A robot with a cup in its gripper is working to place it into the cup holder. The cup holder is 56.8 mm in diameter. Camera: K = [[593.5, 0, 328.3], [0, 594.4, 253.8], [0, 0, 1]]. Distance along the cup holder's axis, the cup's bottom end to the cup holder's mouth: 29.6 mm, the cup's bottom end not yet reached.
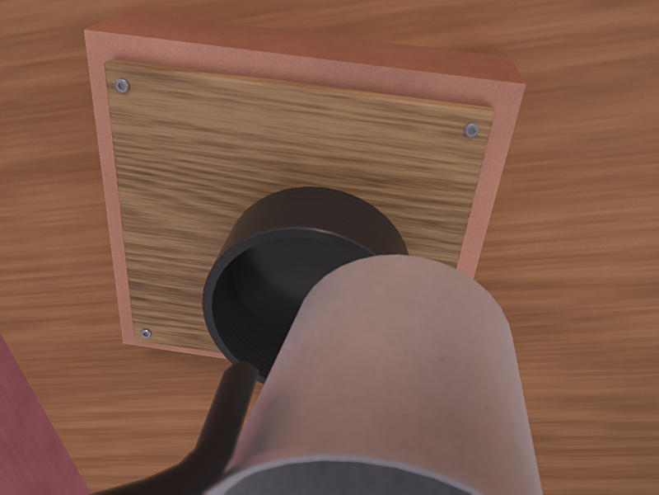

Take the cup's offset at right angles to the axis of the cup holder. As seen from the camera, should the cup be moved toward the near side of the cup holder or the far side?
far

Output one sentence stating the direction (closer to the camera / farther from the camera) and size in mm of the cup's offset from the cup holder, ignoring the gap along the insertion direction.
The cup is 19.7 mm closer to the camera.

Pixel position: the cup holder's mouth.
[305, 320]

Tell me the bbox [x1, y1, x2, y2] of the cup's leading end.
[295, 255, 512, 426]

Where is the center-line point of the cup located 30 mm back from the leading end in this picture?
[387, 447]

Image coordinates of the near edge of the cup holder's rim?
[312, 238]

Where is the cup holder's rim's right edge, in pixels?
[399, 333]

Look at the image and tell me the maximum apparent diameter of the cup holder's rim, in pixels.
190 px

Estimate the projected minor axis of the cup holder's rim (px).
149 px

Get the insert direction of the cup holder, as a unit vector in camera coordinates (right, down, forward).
[0.11, -0.52, 0.84]

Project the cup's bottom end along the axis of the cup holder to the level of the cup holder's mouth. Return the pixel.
[401, 277]

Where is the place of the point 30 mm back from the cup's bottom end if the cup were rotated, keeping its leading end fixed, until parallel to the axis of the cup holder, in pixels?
[398, 450]
